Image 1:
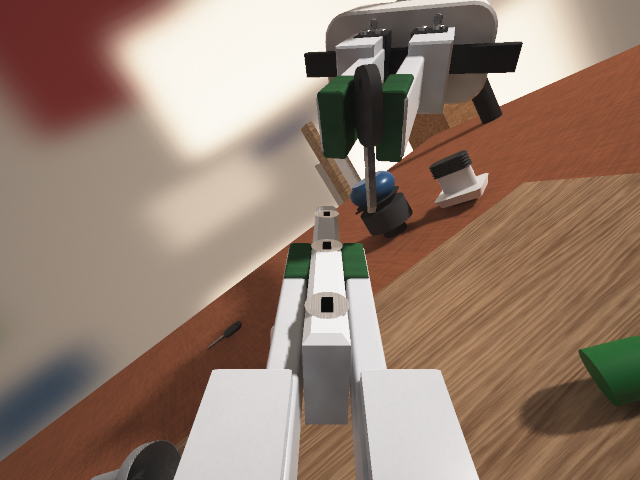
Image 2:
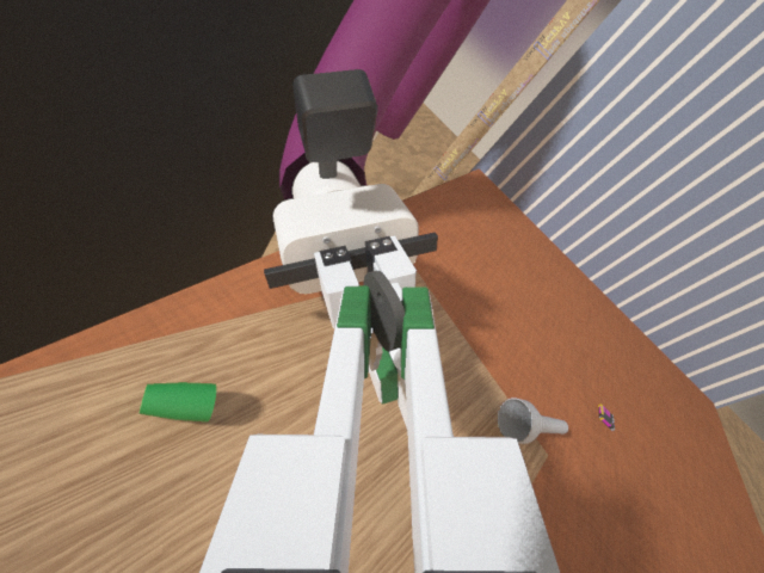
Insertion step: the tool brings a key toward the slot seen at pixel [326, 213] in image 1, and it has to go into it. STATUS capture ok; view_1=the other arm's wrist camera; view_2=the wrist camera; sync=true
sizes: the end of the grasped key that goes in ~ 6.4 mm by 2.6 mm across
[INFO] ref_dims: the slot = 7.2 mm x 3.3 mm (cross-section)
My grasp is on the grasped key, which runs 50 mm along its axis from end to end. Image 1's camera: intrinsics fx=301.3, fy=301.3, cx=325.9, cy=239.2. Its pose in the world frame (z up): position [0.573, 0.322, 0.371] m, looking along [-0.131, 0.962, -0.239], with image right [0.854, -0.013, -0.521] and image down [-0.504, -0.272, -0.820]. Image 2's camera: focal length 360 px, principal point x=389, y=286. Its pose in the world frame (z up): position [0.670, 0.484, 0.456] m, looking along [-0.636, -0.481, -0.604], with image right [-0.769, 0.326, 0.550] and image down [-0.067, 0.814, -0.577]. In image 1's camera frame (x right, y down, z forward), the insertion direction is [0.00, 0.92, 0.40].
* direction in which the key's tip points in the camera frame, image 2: [-0.11, 0.68, 0.72]
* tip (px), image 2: x=373, y=368
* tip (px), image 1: x=371, y=212

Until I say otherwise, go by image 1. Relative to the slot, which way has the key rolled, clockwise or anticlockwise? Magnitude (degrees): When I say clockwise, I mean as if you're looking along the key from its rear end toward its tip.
anticlockwise, 7°

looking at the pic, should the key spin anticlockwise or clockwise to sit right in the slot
clockwise

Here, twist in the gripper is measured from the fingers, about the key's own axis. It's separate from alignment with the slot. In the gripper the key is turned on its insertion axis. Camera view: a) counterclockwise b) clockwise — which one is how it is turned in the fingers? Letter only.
a

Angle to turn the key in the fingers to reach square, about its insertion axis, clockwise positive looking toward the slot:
+27°

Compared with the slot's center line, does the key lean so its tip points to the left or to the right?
right

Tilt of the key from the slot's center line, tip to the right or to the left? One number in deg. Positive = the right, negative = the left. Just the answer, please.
6
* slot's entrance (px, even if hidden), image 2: x=440, y=443

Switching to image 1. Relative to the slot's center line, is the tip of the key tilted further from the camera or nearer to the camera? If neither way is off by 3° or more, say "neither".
neither

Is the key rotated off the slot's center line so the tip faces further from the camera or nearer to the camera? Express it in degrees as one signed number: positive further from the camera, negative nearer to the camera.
2
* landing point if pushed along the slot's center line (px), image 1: x=369, y=240
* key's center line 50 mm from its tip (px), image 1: x=365, y=66
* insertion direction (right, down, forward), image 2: [-0.02, 0.64, 0.77]
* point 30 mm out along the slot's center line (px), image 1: x=326, y=152

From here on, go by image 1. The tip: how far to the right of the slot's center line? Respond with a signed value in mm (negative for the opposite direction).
20

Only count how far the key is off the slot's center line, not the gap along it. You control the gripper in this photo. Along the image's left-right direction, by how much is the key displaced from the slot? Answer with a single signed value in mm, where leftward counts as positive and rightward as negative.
-20 mm
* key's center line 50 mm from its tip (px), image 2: x=386, y=286
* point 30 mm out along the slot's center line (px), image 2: x=453, y=416
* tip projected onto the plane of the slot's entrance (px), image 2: x=373, y=381

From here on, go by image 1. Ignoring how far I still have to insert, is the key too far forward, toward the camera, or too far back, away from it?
It's too far forward.

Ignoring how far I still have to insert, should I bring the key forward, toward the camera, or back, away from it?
I should bring it back.
